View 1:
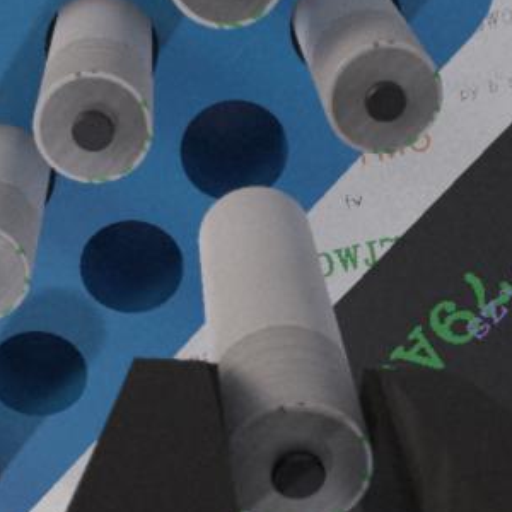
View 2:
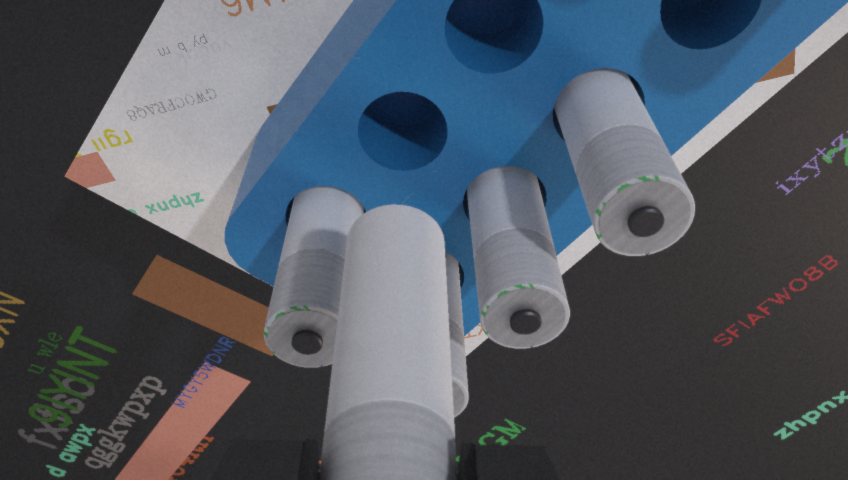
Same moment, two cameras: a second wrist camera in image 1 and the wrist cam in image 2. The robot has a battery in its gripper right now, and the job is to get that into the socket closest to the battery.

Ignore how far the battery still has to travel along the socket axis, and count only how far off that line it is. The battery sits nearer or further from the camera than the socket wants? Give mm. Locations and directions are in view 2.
Further, 1 mm.
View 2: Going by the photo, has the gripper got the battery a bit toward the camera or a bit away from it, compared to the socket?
A bit away from the camera, 1 mm.
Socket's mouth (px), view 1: (234, 151)
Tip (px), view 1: (255, 237)
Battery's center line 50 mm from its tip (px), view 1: (297, 470)
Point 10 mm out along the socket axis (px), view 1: (238, 177)
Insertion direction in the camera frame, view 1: [-0.06, -0.47, 0.88]
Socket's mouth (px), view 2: (402, 132)
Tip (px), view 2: (395, 242)
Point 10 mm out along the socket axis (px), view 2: (402, 161)
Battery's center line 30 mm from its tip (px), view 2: (390, 403)
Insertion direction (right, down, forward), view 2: [-0.01, -0.61, 0.79]
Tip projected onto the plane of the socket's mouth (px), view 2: (399, 136)
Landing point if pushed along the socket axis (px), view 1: (238, 147)
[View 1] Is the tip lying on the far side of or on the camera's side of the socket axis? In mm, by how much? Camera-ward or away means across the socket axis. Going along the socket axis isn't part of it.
Camera's side, 1 mm
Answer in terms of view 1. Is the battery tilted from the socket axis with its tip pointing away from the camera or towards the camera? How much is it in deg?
0°
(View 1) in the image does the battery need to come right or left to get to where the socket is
left
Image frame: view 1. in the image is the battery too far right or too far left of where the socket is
too far right
